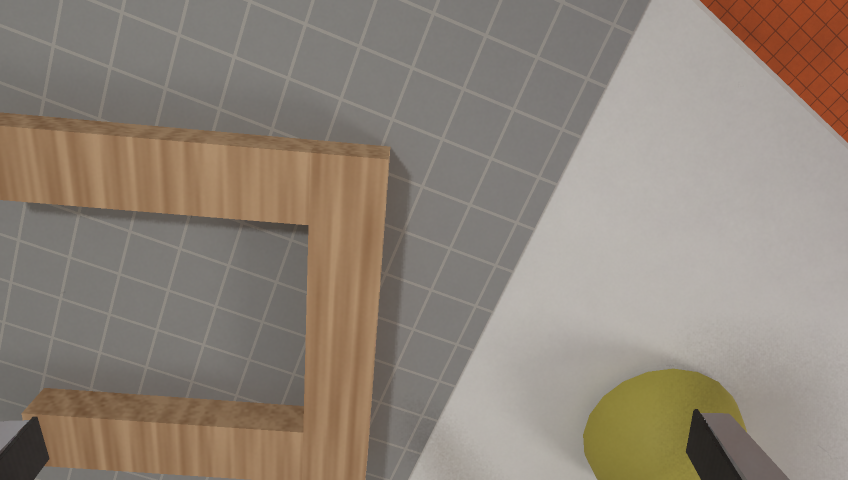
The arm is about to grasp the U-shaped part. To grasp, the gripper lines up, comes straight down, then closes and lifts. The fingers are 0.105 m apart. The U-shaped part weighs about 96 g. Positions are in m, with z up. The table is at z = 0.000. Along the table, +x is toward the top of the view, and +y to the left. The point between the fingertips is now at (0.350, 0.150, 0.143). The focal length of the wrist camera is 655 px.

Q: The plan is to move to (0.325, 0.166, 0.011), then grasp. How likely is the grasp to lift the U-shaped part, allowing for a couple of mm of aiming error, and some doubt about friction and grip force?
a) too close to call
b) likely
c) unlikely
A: b

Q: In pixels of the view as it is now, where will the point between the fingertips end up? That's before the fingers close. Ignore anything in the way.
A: (352, 249)
